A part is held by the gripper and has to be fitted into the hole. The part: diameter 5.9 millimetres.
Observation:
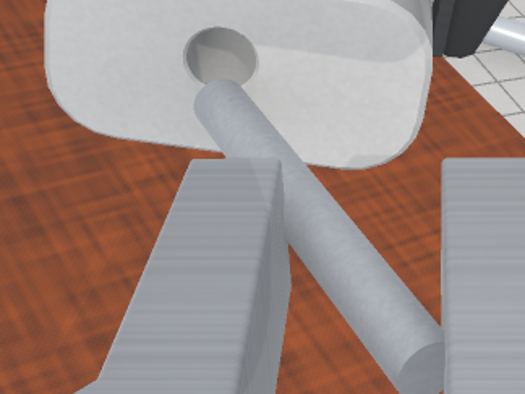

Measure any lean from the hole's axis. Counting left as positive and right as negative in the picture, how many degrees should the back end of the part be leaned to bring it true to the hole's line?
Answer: 27°
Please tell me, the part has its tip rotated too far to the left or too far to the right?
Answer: Too far to the left.
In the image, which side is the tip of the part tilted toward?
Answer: Left
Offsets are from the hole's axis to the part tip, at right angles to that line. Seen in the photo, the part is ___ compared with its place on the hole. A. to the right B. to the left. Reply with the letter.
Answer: A
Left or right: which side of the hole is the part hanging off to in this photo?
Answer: right
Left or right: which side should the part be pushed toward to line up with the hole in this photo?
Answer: left
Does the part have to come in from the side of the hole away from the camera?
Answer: Yes
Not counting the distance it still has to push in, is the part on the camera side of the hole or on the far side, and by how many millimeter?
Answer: On the far side, 4.2 mm.
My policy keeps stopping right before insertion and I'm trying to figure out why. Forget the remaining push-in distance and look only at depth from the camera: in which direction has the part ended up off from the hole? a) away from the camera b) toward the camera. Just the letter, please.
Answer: a
